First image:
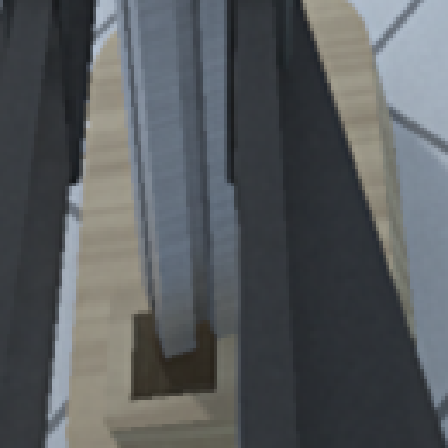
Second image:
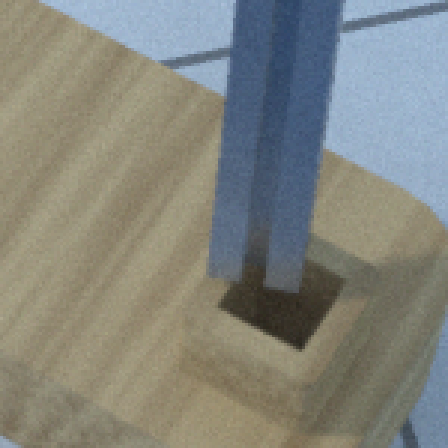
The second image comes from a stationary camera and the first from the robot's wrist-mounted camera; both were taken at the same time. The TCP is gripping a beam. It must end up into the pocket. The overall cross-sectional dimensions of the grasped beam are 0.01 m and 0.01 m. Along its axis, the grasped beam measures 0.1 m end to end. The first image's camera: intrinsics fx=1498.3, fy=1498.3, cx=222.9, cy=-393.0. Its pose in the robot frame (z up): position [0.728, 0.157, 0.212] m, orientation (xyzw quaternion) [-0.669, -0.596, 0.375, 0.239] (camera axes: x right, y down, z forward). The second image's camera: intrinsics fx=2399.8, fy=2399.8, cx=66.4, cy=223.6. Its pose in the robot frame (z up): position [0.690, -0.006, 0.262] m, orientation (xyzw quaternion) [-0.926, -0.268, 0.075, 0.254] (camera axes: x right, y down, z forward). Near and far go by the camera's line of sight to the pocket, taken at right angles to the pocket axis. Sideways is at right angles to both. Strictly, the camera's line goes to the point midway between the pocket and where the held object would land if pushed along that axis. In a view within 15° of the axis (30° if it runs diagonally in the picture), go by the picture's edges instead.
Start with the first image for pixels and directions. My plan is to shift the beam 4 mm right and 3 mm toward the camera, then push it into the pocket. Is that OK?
No. That move goes the wrong way. Tilt the beam's back end 12° left, pivoting on its tip. Turn it 20° clockwise, as seen from its back end. Shift the beam 4 mm left and 3 mm toward the camera. Then push it straight in.
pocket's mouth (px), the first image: (173, 351)
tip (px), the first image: (192, 307)
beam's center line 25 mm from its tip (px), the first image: (184, 178)
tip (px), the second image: (259, 250)
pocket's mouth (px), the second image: (282, 293)
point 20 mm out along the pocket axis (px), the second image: (297, 197)
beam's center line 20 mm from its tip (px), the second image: (276, 120)
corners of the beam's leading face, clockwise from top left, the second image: (222, 210), (311, 226), (298, 292), (206, 276)
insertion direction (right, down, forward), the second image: [0.00, 0.51, 0.86]
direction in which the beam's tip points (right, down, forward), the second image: [-0.03, 0.68, 0.73]
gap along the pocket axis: 1 mm
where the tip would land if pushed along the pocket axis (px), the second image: (258, 256)
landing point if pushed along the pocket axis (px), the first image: (195, 311)
